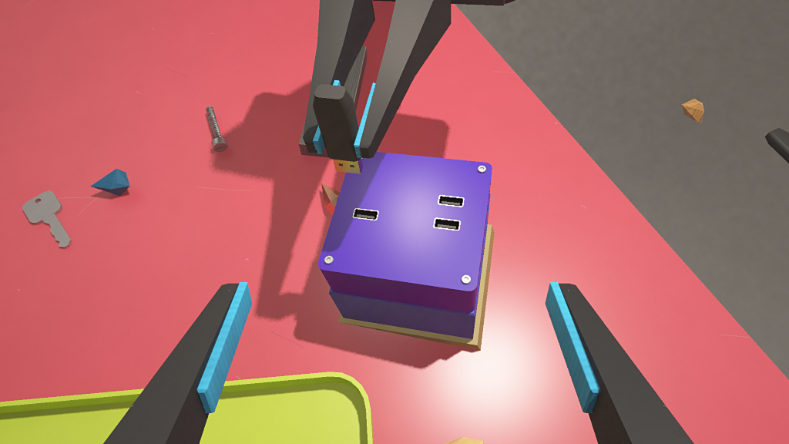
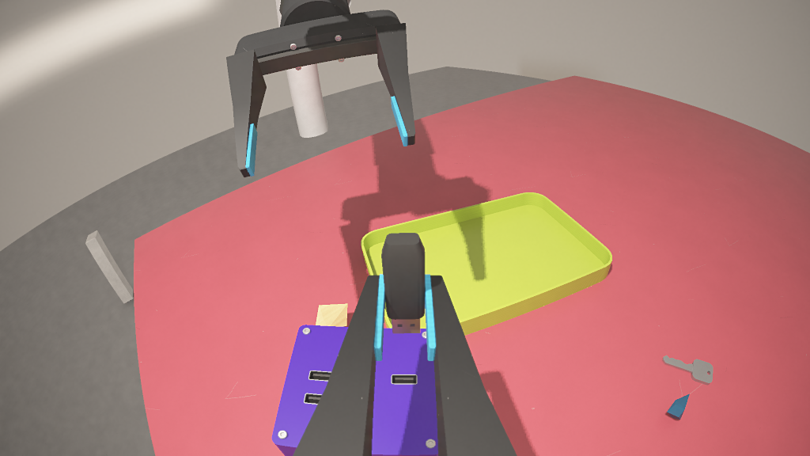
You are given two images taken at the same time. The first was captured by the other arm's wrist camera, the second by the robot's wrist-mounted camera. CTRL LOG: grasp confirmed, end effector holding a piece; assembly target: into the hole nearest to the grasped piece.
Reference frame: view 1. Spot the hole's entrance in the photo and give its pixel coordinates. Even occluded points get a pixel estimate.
[365, 214]

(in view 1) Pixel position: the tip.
[349, 168]

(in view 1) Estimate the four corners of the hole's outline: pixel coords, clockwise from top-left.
[355, 208], [378, 211], [376, 219], [353, 217]

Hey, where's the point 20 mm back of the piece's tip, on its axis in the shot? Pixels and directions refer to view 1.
[342, 141]

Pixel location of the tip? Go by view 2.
[406, 329]

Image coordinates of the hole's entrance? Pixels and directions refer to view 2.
[404, 379]

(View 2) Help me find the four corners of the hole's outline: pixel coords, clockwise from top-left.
[392, 375], [416, 375], [416, 383], [391, 383]

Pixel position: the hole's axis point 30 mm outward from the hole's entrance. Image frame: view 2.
[404, 346]

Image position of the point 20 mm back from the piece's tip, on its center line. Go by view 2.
[405, 298]

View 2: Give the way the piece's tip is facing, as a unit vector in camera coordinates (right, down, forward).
[0.03, 0.82, 0.57]

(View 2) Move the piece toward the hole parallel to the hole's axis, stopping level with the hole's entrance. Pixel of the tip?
[405, 378]

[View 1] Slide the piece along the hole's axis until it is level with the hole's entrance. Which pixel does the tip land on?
[364, 215]

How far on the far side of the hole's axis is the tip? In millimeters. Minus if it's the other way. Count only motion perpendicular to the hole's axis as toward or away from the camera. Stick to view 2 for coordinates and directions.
0.7

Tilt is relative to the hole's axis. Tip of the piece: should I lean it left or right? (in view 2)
Left.

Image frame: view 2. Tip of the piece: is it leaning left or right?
Right.

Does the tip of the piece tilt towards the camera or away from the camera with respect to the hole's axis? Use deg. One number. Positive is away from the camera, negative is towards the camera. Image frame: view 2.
0

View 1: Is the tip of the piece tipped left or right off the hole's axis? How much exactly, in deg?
2° left
